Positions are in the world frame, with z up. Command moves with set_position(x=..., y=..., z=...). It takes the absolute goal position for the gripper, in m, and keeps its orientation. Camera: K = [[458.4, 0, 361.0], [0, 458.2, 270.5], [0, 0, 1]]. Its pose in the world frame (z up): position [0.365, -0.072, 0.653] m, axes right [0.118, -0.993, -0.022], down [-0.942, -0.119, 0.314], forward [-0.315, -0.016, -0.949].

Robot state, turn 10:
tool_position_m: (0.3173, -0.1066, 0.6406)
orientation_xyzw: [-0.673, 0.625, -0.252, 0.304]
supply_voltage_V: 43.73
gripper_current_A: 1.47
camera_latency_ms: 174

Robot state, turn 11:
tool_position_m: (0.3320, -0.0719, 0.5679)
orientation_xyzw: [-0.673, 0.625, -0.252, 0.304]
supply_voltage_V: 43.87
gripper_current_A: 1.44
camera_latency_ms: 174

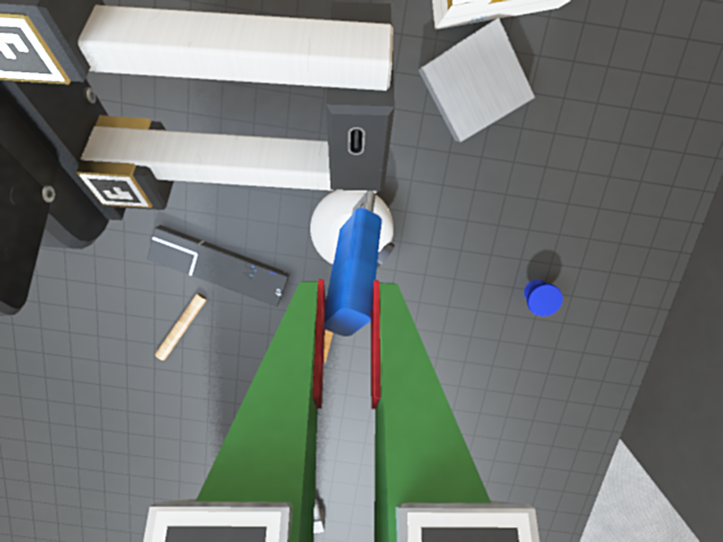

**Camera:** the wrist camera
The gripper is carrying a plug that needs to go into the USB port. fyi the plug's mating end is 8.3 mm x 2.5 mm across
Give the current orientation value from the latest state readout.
[-0.673, 0.625, -0.252, 0.304]
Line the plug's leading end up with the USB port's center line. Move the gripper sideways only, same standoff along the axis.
set_position(x=0.3310, y=-0.0700, z=0.5671)
